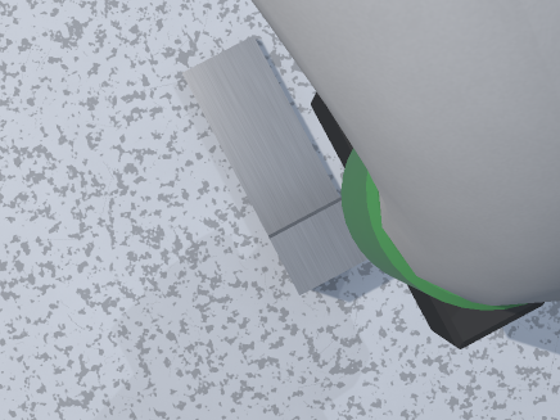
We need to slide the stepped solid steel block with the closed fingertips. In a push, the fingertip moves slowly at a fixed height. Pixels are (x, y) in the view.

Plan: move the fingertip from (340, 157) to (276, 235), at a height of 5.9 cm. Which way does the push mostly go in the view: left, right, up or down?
down

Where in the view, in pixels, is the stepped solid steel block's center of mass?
(299, 205)

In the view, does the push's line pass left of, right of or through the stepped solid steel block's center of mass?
Through it

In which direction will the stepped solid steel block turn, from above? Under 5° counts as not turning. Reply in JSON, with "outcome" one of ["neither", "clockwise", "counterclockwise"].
{"outcome": "neither"}
